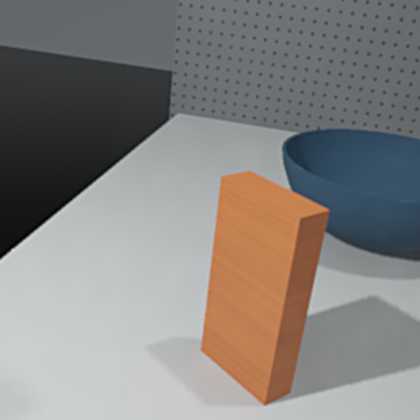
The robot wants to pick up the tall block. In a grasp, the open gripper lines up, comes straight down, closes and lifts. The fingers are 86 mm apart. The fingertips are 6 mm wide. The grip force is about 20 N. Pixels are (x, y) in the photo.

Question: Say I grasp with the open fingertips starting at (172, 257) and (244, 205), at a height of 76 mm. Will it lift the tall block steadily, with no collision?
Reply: No
